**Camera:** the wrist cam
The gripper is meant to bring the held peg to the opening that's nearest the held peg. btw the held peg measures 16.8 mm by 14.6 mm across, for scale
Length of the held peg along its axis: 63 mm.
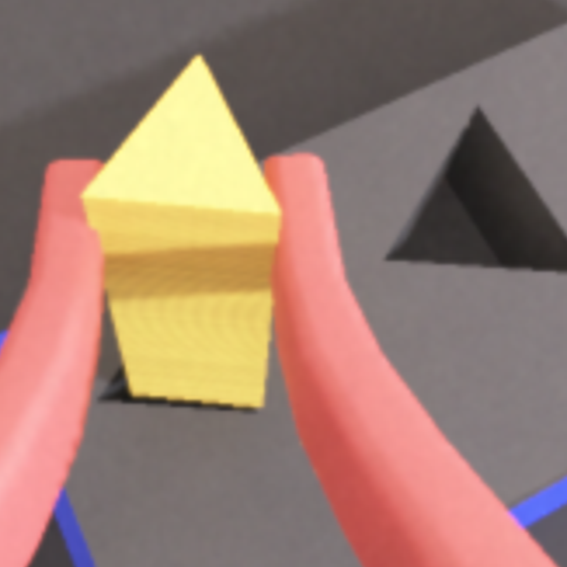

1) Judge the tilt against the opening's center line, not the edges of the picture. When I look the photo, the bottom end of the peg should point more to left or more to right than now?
left
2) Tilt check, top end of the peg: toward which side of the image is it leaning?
Left
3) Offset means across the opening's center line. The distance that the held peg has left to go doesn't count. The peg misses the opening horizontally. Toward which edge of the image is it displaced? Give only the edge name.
right
